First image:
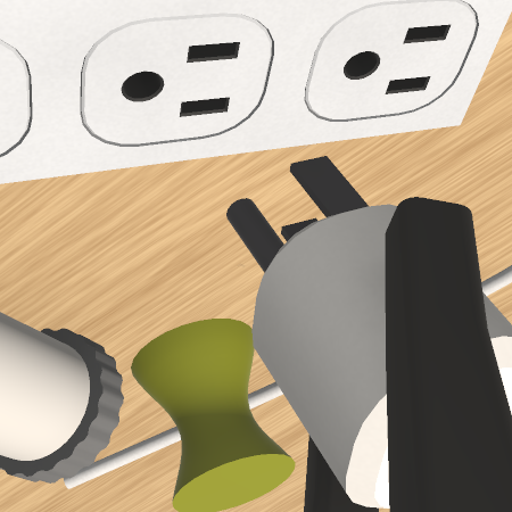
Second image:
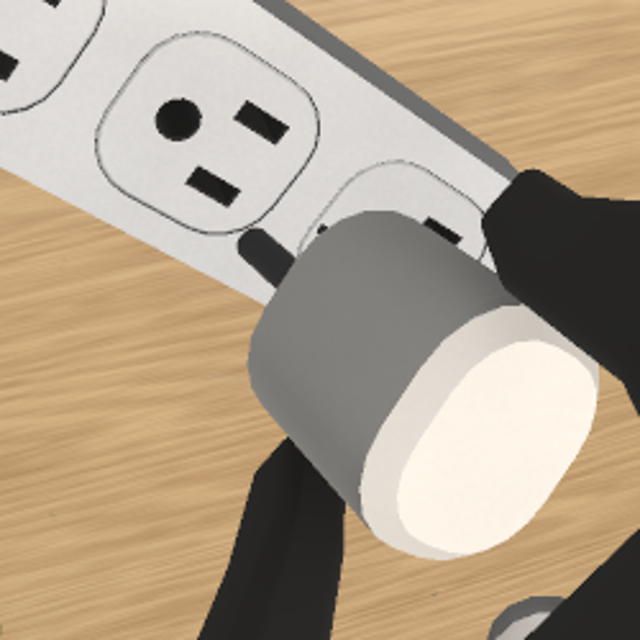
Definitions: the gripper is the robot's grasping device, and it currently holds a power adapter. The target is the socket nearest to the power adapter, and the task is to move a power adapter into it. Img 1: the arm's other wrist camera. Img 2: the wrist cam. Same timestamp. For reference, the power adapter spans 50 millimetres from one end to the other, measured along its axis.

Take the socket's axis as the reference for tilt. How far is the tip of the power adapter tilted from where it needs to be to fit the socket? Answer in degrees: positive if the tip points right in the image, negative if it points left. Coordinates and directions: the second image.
-14.3°
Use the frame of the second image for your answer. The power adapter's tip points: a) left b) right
a
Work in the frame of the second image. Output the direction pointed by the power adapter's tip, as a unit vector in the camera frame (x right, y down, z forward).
[-0.48, -0.40, 0.78]
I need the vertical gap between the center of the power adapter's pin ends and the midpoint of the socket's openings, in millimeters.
24.4 mm
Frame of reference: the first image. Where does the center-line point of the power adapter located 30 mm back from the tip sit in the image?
[370, 330]
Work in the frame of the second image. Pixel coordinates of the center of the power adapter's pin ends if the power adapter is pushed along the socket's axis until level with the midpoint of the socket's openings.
[247, 179]
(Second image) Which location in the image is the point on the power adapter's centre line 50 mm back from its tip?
[498, 449]
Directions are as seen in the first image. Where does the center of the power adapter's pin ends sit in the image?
[273, 200]
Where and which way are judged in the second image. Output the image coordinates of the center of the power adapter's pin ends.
[282, 259]
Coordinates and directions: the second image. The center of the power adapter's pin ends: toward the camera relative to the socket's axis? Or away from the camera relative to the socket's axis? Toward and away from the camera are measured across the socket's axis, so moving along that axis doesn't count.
Away
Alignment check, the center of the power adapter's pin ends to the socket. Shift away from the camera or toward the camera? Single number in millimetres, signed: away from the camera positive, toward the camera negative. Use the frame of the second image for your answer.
-8.9
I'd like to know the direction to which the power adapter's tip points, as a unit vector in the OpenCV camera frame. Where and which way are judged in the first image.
[-0.50, -0.61, 0.61]
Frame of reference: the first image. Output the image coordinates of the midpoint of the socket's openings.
[178, 83]
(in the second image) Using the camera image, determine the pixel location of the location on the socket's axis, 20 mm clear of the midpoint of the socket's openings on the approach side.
[235, 201]
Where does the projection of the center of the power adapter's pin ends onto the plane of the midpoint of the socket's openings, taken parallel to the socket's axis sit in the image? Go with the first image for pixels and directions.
[229, 88]
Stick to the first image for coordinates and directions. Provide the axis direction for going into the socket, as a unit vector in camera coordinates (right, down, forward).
[-0.35, -0.79, 0.51]
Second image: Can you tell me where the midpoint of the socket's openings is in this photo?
[210, 139]
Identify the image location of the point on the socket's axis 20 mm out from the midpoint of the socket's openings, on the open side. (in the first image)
[212, 176]
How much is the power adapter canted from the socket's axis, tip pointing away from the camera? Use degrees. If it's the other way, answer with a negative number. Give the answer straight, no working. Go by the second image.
0.7
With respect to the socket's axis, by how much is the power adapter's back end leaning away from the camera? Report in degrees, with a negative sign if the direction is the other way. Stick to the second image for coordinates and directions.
-0.7
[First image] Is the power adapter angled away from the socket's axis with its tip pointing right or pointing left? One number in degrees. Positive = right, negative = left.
-11.1
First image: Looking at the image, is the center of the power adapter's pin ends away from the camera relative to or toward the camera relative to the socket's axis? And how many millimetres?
Away, 5.5 mm
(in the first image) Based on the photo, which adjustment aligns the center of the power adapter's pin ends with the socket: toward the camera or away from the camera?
Toward
